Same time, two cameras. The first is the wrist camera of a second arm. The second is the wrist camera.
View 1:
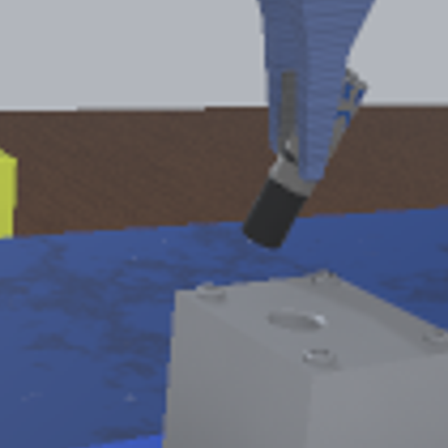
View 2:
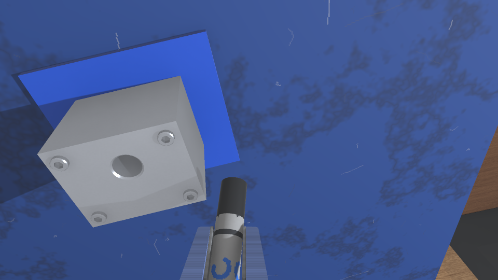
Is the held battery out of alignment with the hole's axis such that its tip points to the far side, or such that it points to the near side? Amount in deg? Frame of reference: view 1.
far side, 3°
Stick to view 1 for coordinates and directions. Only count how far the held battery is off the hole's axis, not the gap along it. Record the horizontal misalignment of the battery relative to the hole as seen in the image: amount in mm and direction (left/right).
9.8 mm left
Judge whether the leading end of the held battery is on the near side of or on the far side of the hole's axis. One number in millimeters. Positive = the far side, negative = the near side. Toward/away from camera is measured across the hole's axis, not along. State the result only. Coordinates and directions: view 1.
40.7
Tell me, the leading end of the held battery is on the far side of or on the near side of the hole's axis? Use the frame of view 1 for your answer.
far side
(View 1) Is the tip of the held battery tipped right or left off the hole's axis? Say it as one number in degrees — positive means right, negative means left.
-22
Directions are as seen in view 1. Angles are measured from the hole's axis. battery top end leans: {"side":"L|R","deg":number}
{"side":"R","deg":22}
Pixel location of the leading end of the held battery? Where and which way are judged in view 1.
(260, 238)
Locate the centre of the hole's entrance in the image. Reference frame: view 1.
(296, 320)
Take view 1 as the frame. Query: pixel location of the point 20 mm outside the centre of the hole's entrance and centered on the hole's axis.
(306, 228)
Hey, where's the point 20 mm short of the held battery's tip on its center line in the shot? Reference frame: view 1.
(299, 166)
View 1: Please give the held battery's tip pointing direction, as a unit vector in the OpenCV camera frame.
[-0.46, 0.84, 0.30]
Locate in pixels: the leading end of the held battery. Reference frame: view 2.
(234, 182)
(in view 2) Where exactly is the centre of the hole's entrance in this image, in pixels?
(127, 167)
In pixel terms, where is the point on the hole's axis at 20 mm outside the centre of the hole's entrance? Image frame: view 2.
(116, 205)
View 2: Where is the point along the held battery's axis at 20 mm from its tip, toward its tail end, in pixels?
(228, 231)
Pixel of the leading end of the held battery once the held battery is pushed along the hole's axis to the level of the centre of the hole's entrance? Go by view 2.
(232, 174)
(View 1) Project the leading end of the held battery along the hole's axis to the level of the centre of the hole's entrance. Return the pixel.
(258, 259)
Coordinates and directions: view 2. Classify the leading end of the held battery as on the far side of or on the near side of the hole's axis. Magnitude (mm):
far side, 2.2 mm
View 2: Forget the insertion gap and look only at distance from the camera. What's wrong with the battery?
Too far from the camera.
